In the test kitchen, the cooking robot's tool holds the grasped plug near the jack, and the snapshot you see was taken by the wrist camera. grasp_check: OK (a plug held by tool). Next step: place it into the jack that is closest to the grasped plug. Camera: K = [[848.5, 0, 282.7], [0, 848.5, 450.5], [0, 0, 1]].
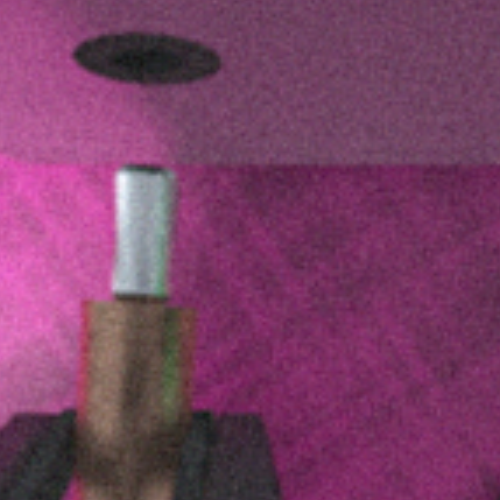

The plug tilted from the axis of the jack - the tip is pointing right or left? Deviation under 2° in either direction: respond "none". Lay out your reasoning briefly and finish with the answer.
Tip at (147, 168)
20 mm back along its center line: (135, 410)
If it were straight, that would be at (151, 411)
The difference has a component of 16.4 px left
At about 11.9 px/mm, that's 16.4 / 11.9 = 1.4 mm
Its back end leans asin(1.4 / 20) = 4° that way, so its tip points right
Answer: Right

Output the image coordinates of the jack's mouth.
(147, 60)

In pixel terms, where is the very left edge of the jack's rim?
(110, 58)

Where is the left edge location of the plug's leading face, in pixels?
(124, 166)

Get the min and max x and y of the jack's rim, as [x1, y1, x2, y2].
[110, 47, 185, 73]

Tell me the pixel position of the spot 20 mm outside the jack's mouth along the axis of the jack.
(151, 310)

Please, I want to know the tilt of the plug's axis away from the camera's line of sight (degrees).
81

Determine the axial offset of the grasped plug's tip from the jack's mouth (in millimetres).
8.5

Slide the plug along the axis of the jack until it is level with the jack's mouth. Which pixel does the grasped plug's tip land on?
(146, 61)
